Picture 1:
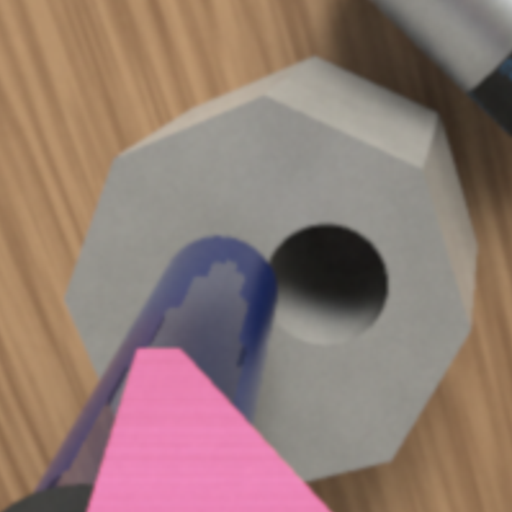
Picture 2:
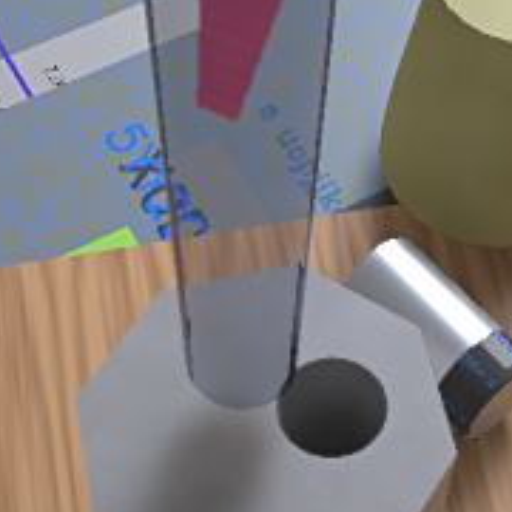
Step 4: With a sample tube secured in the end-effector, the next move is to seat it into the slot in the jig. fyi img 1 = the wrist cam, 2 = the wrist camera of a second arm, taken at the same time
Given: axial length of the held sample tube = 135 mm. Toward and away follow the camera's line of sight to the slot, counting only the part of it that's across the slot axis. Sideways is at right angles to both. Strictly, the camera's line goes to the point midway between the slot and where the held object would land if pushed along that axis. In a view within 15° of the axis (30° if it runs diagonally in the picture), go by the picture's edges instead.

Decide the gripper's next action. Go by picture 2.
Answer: Tilt the sample tube's tail end 7° left, pivoting on its tip. Move the sample tube 1.96 cm right and 0.77 cm to the near side. Then guide it straight in.
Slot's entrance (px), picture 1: (325, 285)
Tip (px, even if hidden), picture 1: (218, 294)
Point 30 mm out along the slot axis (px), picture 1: (304, 330)
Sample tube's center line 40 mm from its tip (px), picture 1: (196, 352)
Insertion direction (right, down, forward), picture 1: [0.30, -0.46, 0.83]
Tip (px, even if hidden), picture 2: (241, 362)
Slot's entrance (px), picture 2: (332, 406)
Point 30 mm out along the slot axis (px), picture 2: (327, 343)
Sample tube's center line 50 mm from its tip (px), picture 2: (241, 219)
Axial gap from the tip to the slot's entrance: 1.41 cm
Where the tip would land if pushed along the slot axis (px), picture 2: (249, 391)
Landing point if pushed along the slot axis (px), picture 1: (232, 275)
